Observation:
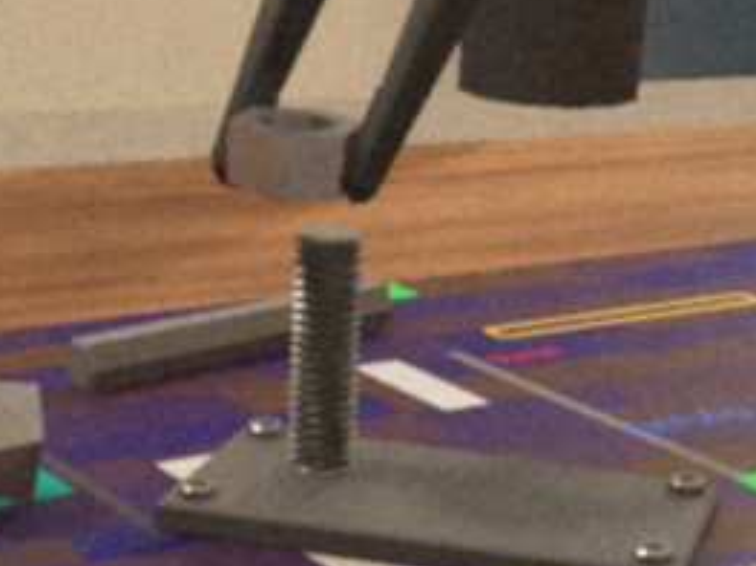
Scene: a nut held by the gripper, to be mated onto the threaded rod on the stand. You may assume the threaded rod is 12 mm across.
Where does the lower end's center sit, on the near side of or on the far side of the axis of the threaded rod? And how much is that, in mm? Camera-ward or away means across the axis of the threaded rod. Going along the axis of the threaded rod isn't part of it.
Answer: 7.3 mm to the near side
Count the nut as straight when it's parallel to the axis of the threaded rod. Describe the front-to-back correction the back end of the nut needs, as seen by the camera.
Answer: Leaning away from the camera
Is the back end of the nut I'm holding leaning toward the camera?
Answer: Yes.
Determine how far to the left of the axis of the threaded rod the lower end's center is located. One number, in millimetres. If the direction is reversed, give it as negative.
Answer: 6.2
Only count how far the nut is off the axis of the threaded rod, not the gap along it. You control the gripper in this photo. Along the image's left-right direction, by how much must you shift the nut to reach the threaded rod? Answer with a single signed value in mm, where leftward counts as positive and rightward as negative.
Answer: -6.2 mm
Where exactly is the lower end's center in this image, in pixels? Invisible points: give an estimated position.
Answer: (293, 184)
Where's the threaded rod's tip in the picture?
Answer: (329, 230)
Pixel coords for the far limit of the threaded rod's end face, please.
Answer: (329, 223)
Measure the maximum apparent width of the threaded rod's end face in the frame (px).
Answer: 69
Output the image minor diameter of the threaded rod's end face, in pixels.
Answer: 15
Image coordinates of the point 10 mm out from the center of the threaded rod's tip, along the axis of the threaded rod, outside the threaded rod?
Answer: (332, 170)
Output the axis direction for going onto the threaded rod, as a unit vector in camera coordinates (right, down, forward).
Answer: [-0.04, 0.92, 0.40]
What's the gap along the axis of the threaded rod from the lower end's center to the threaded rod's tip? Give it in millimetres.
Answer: 9.0 mm
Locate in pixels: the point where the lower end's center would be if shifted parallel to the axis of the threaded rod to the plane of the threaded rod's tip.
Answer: (291, 239)
